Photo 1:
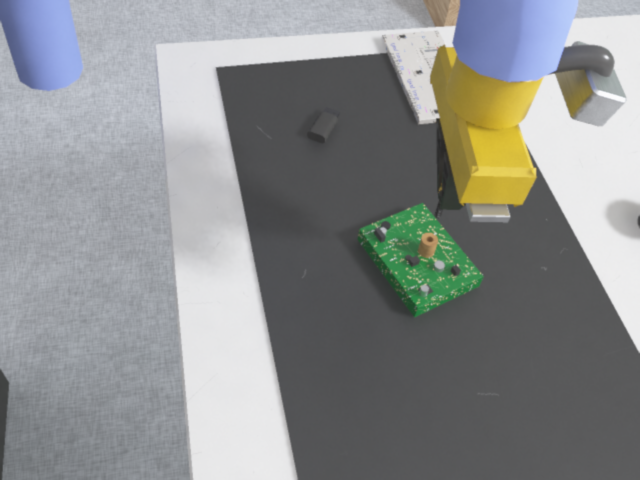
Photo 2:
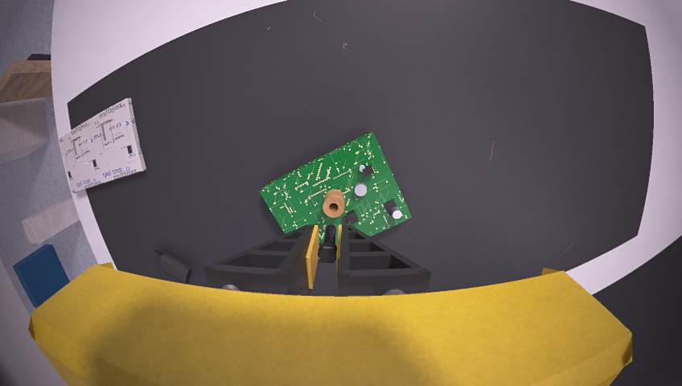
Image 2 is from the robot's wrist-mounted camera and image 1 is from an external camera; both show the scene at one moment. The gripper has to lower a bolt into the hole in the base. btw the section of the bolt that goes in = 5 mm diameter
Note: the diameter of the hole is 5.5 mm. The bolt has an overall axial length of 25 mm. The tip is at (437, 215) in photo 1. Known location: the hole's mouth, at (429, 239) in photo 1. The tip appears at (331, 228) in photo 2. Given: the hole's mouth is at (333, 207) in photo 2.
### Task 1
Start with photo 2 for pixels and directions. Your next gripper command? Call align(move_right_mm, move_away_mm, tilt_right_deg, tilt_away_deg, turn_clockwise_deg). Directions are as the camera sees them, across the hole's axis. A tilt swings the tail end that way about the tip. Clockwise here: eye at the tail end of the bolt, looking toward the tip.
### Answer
align(0.0, 0.1, 0, 0, 0)
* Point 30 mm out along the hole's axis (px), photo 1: (437, 214)
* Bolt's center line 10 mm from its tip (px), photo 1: (440, 207)
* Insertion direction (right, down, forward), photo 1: [-0.07, 0.61, 0.79]
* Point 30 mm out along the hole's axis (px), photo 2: (330, 230)
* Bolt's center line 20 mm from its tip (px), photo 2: (328, 249)
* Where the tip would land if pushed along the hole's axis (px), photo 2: (333, 207)
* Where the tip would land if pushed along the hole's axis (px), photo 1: (430, 239)

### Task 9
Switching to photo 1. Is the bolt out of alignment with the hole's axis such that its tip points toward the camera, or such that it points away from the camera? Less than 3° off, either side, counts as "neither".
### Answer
neither
